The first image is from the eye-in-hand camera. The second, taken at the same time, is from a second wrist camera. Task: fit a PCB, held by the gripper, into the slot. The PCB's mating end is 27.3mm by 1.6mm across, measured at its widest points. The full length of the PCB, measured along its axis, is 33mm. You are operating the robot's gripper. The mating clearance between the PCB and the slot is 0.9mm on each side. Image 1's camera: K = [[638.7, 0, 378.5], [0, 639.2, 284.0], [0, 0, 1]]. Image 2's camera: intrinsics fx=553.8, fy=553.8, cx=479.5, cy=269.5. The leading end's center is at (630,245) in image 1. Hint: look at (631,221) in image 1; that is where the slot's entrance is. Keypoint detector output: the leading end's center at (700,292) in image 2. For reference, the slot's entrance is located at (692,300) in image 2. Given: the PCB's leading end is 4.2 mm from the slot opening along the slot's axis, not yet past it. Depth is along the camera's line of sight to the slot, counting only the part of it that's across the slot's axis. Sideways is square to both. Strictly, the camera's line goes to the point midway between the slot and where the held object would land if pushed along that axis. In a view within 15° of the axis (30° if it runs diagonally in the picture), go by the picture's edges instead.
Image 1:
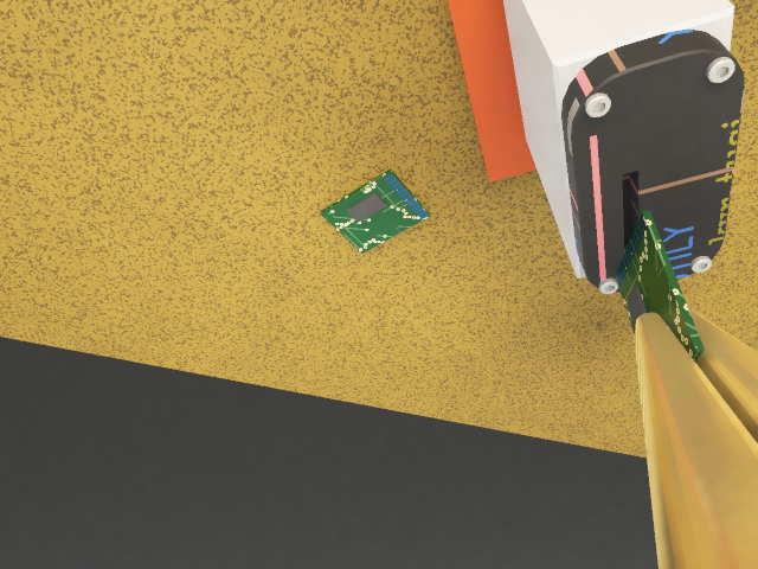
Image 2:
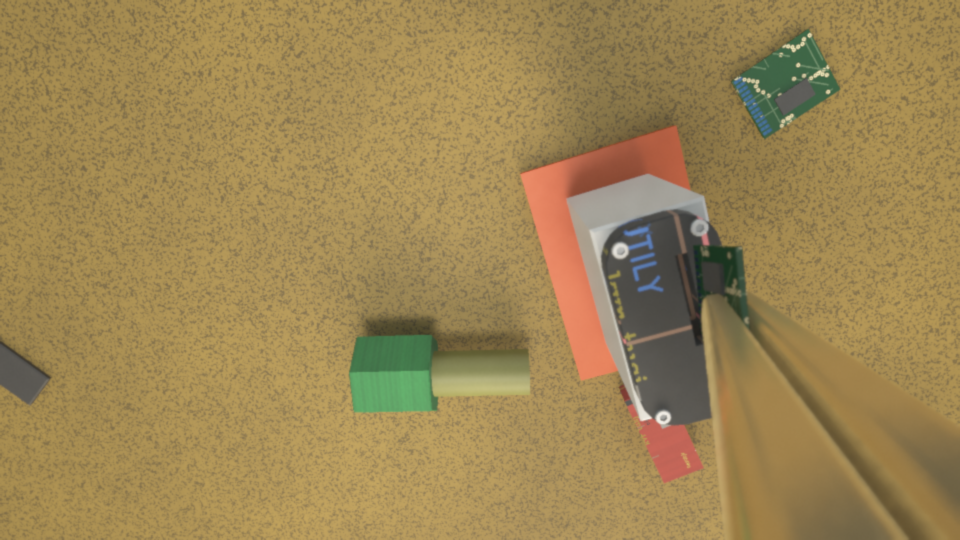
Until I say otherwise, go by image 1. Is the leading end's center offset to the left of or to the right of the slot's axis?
Left
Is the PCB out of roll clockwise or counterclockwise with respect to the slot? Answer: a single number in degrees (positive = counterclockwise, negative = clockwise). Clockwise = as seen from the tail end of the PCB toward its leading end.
-10
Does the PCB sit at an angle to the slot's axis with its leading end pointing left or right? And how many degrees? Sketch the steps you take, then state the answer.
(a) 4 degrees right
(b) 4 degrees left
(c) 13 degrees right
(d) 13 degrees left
Leading end at (630,245)
10 mm back along its center line: (643,282)
If it were straight, that would be at (645,276)
The difference has a component of 3.5 px left
At about 4.81 px/mm, that's 3.5 / 4.81 = 0.7 mm
Its tail end leans asin(0.7 / 10) = 4° that way, so its leading end points right
Final answer: a
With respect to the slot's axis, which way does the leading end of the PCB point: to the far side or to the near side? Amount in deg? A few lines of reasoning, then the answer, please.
If it were straight, the PCB would be seen about 50° from end-on
It's seen about 62° from end-on
Its tail end leans 62 - 50 = 12° to the far side, so its leading end points to the near side
Final answer: 12 degrees to the near side
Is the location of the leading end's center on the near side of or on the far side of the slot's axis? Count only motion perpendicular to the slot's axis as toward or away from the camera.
Far side
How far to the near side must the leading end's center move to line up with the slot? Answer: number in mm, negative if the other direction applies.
2.8
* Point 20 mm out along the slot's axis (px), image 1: (662,284)
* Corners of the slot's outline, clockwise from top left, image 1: (622,175), (638,171), (639,260), (625,263)
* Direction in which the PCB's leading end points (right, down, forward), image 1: [-0.11, -0.86, 0.50]
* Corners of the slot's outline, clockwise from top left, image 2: (675,255), (687,252), (707,342), (696,345)
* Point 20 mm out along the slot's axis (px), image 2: (717,324)
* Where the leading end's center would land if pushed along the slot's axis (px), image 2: (695,288)
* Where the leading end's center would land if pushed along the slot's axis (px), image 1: (624,232)
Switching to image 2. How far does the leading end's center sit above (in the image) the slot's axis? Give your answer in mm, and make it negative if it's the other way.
3.7
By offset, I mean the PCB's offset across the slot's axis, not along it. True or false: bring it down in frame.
True
